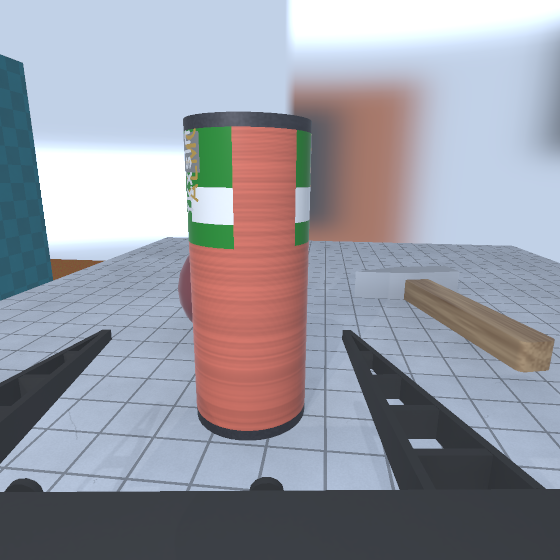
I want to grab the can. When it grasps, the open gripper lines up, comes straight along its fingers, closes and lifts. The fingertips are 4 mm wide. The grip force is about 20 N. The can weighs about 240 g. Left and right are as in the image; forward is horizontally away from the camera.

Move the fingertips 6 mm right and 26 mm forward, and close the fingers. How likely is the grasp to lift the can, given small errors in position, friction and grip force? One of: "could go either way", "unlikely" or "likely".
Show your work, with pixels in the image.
Open fingertips: [147, 312] and [346, 312]
Their height above the table: 52 mm
Way in: clear.
The fingers overlap it by 22 mm from their tips.
Width at the pads: 51 mm
Once gripped, the pads press on it about 10° from head-on.
Weight: about 240 g
Center of mass: [249, 277]
The pads can hold that.
Answer: likely
